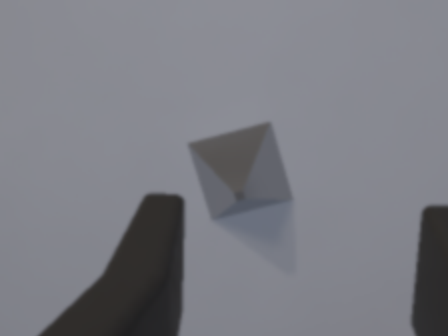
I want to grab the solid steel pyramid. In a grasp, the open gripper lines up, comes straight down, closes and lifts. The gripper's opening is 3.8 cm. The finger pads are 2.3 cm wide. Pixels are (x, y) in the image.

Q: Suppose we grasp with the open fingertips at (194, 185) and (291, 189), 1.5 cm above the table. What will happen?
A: It slips out of the fingers as they lift.
